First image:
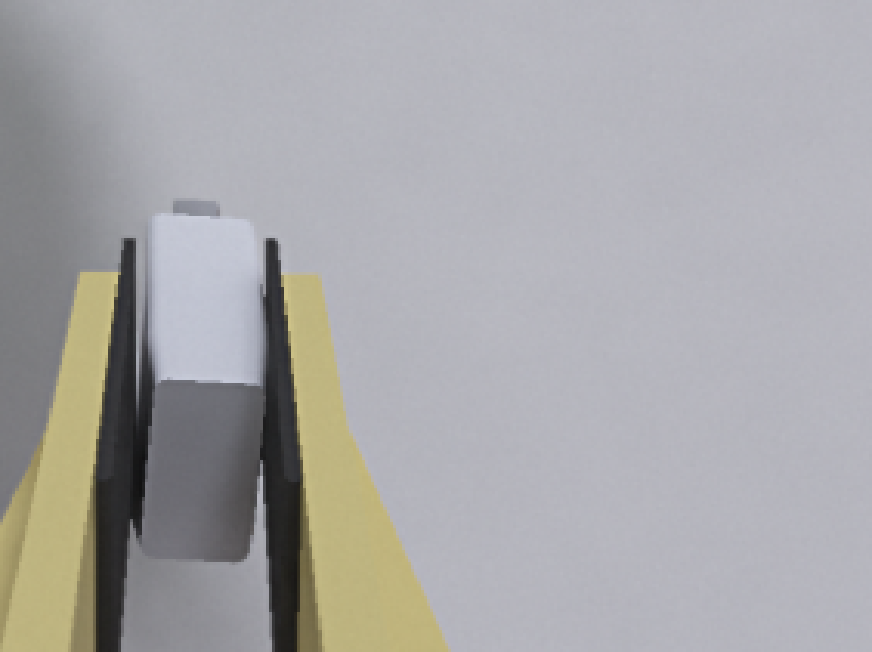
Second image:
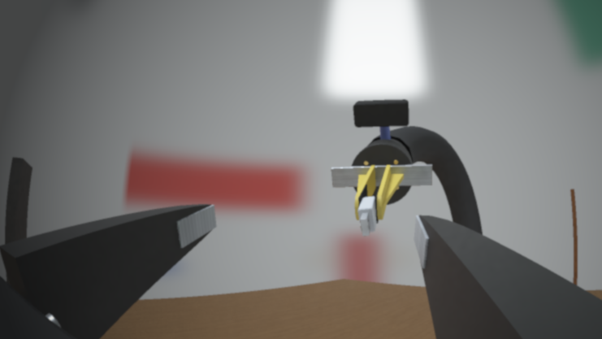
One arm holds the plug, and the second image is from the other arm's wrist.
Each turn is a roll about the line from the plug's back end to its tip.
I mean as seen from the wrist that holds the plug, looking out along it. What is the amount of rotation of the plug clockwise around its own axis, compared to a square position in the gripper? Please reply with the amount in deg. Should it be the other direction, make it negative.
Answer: 4
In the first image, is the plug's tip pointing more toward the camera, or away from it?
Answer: away
